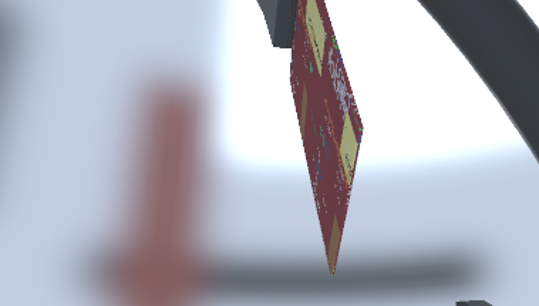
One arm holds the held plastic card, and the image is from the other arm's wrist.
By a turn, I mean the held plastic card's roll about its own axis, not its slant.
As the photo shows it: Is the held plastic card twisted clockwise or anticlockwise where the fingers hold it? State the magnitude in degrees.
Anticlockwise, 4.8°
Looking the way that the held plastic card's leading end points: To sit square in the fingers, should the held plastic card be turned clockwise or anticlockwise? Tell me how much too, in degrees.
Anticlockwise, 4.8°
